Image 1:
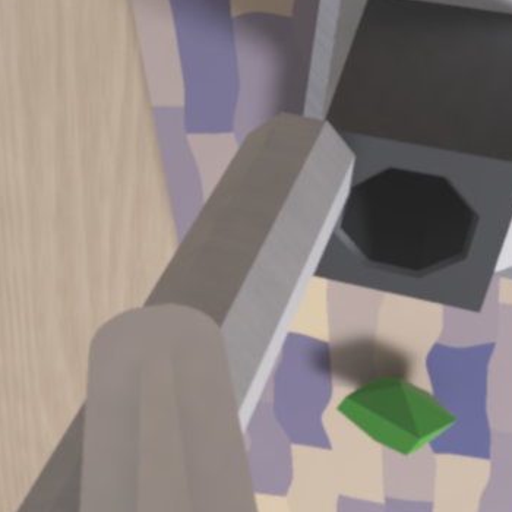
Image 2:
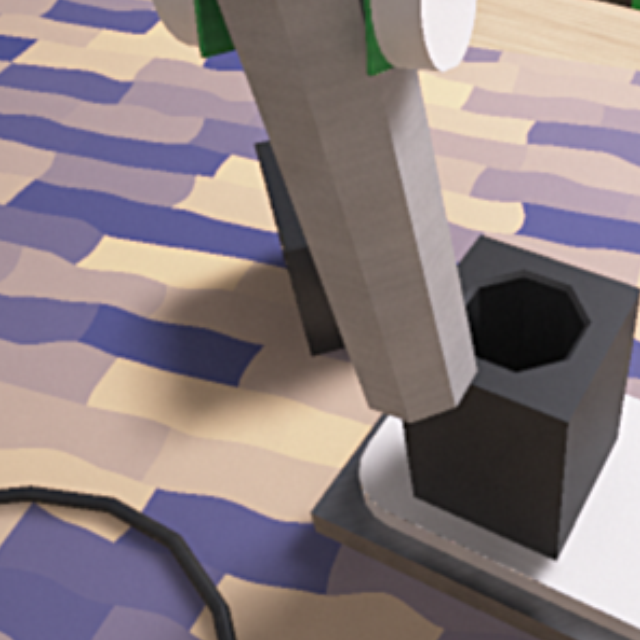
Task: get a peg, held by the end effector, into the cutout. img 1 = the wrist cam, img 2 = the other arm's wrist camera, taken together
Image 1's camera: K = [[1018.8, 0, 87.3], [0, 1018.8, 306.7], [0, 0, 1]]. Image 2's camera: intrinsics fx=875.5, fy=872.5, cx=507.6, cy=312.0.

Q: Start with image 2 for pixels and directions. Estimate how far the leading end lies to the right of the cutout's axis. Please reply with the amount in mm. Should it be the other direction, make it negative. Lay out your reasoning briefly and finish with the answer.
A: Leading end at (416, 372), cutout at (520, 318)
Gap along the axis ≈ 1.3 mm
Pushed straight in, it lands at (417, 377)
Its miss has a component of 105.5 px to the left
Scale that way ≈ 6.36 px/mm
Offset = 105.5 / 6.36 = 16.6 mm
So: -16.6

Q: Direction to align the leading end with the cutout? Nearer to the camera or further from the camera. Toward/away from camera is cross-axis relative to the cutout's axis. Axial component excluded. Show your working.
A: Image 2: leading end at (416, 372), cutout at (520, 318)
Image 1: leading end at (297, 163), cutout at (404, 224)
Let g be the gap along the axis, d the offset away from image 2's camera, and s the offset to the right in image 2
s ≈ -16.6 mm
In image 2 it looks -8.3 mm out along the axis: 0.67 g + 0.74 d + 0.06 s = -8.3
In image 1 it looks -6.1 mm out along the axis: 0.63 g - 0.39 d + 0.68 s = -6.1
Solving: g = 1.4 mm, d = -11.1 mm
So: Further

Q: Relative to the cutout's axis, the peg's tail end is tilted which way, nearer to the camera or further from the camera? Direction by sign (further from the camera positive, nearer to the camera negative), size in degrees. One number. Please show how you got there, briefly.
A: If it were straight, the peg would be seen about 39° from end-on
It's seen about 39° from end-on
Its tail end leans 39 - 39 = 0°
So: 0

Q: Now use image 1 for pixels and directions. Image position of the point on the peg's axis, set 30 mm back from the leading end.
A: (239, 274)

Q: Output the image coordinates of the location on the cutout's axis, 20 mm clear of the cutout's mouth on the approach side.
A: (384, 308)

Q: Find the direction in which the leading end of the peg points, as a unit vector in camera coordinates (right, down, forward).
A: [0.41, -0.61, 0.68]

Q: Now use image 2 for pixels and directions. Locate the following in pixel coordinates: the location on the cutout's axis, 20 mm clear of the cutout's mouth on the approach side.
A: (521, 227)

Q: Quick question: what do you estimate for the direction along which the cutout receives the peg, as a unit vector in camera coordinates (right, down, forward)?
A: [0.00, 0.68, 0.74]

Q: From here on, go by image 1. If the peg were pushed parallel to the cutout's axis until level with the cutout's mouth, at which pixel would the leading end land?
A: (299, 158)

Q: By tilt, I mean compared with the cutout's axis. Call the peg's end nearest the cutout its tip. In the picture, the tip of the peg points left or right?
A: right

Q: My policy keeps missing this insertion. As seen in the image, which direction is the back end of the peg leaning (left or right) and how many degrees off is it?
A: Left, 4 degrees
